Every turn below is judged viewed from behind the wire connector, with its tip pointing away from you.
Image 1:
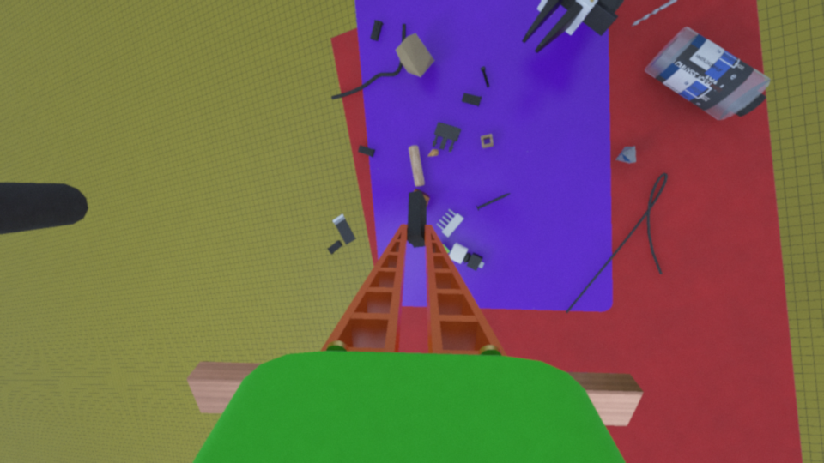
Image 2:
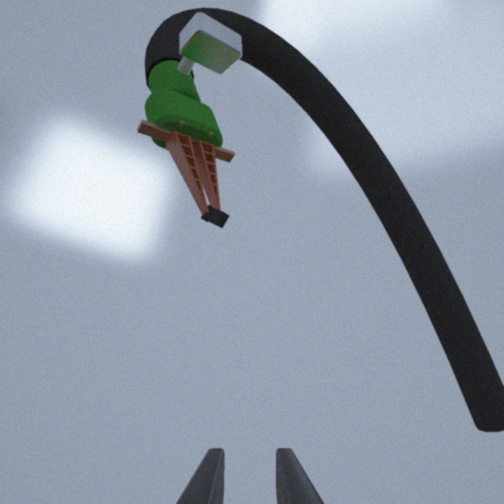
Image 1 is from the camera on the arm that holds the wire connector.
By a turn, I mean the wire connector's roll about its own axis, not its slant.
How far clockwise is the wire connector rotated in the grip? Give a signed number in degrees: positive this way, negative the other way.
-18
